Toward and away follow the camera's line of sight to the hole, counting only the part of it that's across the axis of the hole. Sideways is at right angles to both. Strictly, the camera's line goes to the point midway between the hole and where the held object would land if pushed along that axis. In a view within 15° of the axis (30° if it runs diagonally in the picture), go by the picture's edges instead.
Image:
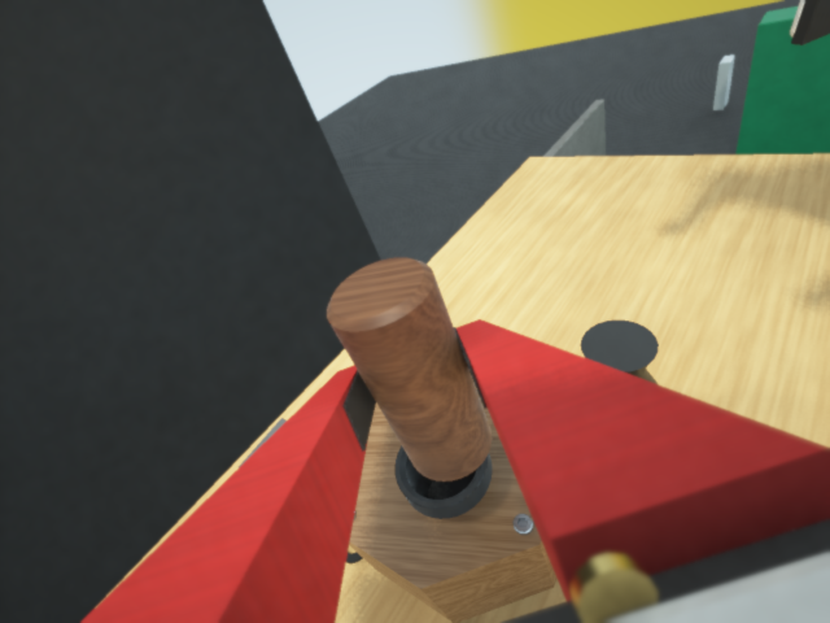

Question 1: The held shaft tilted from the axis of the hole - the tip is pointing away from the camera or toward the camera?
toward
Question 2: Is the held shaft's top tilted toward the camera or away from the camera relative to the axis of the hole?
away
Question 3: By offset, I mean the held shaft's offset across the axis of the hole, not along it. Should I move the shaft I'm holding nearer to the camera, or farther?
I should move it farther.
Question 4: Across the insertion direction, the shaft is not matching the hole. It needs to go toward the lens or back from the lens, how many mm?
Back from the lens, 11.8 mm.
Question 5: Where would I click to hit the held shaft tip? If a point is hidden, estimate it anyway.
(451, 444)
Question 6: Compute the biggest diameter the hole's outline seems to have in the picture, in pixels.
76 px
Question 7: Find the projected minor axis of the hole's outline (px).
67 px
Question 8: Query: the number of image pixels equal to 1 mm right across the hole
2.6
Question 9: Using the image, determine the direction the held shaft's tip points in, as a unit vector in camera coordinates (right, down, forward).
[0.32, 0.76, 0.57]
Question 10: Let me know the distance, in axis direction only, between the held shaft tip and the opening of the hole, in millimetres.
22.7 mm
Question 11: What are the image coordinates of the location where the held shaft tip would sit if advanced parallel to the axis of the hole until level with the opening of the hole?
(467, 476)
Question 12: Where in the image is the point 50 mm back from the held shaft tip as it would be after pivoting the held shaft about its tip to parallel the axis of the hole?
(401, 343)
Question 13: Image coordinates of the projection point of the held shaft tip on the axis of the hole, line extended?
(422, 427)
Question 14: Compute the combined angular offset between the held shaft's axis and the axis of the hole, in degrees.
4°
